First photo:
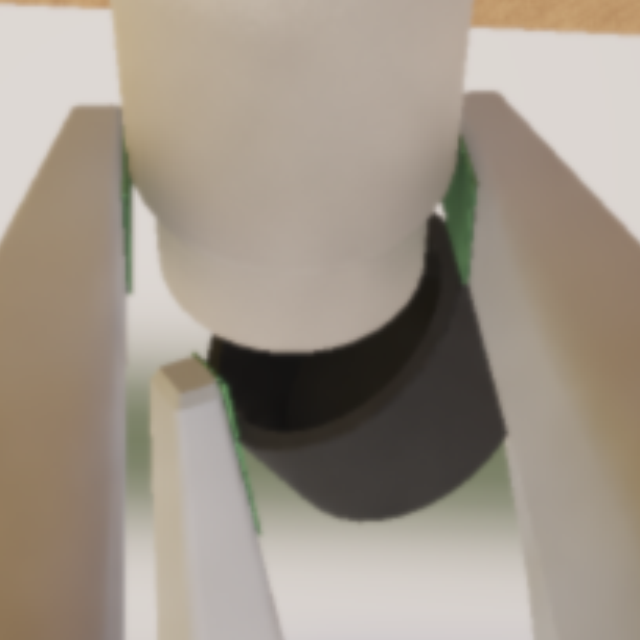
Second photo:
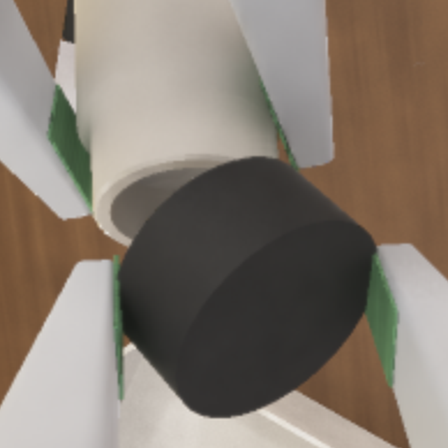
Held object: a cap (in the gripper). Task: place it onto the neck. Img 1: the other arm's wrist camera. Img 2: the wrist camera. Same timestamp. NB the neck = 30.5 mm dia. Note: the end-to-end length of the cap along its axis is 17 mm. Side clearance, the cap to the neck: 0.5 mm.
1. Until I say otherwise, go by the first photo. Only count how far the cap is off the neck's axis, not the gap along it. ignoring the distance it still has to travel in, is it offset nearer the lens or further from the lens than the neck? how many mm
nearer the lens, 1.3 mm
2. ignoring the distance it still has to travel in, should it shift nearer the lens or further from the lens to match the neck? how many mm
further from the lens, 1.3 mm
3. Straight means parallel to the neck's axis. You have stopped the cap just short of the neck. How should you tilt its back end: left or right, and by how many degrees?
Left, 34°
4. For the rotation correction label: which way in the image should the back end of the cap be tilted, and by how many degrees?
Left, 34°
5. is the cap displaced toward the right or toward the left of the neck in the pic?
toward the right
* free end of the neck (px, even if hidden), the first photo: (290, 251)
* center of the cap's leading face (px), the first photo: (325, 317)
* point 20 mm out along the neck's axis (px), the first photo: (290, 358)
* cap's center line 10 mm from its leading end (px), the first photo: (371, 361)
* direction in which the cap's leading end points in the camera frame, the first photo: [-0.62, -0.59, -0.53]
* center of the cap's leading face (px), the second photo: (213, 256)
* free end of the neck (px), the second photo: (187, 211)
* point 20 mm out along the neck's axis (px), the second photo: (195, 322)
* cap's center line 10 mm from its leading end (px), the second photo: (251, 295)
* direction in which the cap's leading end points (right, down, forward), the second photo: [-0.52, -0.61, 0.60]
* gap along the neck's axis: 10.3 mm
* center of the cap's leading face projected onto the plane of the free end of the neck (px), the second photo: (208, 200)
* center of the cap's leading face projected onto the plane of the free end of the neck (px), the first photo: (327, 260)
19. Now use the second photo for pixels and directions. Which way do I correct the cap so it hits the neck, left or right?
left
